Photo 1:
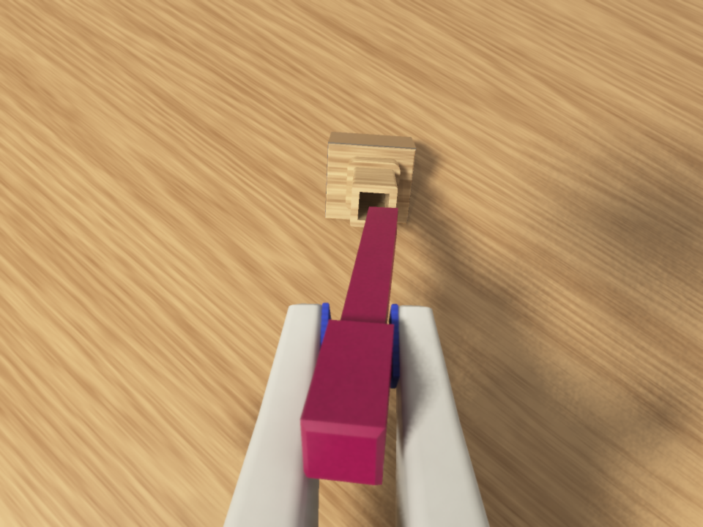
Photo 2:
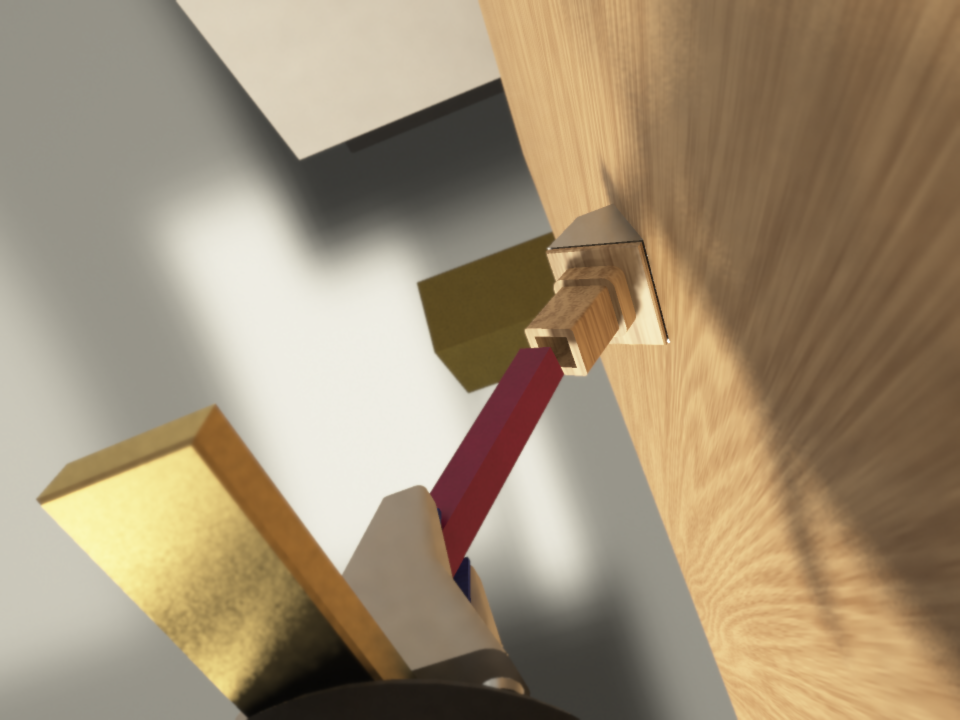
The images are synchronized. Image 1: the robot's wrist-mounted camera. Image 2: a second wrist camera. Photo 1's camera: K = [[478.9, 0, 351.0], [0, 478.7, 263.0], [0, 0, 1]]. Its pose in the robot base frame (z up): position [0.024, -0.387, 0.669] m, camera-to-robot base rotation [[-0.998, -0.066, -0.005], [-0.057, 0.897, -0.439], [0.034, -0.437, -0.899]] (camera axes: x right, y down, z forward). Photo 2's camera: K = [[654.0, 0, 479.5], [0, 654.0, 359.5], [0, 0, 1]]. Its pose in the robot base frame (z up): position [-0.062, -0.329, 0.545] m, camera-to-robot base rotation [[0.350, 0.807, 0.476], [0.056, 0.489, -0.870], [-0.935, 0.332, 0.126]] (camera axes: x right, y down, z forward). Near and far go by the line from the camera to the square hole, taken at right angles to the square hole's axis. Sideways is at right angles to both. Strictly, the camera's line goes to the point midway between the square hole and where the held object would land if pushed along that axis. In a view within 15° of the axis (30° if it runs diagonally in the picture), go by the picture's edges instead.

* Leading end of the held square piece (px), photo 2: (542, 361)
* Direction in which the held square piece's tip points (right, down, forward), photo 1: [0.13, -0.48, 0.87]
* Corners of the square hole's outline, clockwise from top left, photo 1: (359, 191), (389, 193), (386, 221), (357, 220)
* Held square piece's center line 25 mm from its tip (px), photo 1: (375, 262)
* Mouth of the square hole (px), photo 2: (555, 352)

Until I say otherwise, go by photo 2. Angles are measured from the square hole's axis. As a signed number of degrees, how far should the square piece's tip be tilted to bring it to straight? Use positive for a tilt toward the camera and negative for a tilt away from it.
-1.8°

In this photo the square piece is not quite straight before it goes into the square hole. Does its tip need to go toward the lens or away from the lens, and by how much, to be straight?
Away from the lens, 1.8°
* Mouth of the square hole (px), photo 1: (373, 207)
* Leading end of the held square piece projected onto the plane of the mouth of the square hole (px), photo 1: (382, 211)

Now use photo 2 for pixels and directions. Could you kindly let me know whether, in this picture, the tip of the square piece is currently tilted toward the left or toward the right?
The tip is tilted toward the left.

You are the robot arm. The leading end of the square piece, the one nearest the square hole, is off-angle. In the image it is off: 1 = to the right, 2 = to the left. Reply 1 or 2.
2

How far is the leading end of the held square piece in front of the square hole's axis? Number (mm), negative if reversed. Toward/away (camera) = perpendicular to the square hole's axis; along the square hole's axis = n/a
2.8

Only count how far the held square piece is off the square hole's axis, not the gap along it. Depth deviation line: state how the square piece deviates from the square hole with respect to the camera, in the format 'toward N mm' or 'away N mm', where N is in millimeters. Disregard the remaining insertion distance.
toward 2.8 mm
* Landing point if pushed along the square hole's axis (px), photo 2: (556, 342)
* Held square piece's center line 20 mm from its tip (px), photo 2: (504, 424)
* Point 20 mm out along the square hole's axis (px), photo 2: (514, 405)
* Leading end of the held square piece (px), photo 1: (383, 220)

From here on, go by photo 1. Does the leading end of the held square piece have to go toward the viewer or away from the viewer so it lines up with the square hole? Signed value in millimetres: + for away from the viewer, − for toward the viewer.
-1.7

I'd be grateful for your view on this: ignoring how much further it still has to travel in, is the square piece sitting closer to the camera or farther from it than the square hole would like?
farther
